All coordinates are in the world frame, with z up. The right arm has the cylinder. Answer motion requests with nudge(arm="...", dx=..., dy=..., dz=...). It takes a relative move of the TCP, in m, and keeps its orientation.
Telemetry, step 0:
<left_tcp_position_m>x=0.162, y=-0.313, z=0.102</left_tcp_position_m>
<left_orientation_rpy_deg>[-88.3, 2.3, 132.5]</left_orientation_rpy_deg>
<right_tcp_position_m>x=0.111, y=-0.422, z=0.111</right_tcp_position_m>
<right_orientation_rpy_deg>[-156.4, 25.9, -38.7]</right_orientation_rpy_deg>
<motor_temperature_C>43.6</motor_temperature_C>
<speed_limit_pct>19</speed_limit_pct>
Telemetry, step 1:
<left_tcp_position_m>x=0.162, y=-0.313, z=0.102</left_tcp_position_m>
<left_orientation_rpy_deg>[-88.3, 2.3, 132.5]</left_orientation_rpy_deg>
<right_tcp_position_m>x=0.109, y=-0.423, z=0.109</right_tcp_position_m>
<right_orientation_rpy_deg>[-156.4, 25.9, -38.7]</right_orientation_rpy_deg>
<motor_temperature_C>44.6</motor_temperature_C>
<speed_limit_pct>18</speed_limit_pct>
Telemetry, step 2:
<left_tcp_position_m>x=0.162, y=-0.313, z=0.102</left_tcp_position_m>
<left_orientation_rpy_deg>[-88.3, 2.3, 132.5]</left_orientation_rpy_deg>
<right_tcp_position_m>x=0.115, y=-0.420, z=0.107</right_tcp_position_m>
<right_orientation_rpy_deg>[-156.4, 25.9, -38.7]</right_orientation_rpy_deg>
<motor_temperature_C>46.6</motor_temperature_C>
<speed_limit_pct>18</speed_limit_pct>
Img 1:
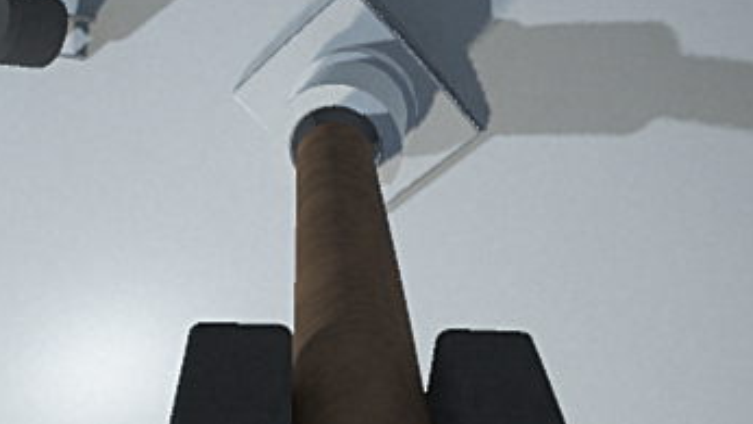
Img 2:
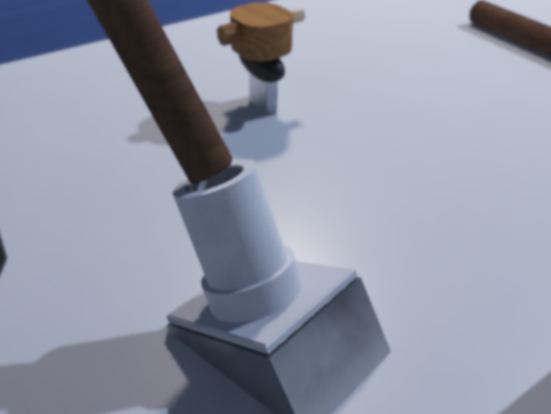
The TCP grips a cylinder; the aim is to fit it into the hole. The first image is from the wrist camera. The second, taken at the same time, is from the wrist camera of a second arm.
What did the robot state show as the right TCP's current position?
x=0.115, y=-0.420, z=0.107
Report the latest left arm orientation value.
[-88.3, 2.3, 132.5]
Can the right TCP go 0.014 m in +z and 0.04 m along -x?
nudge(arm="right", dx=-0.040, dy=0.000, dz=0.014)
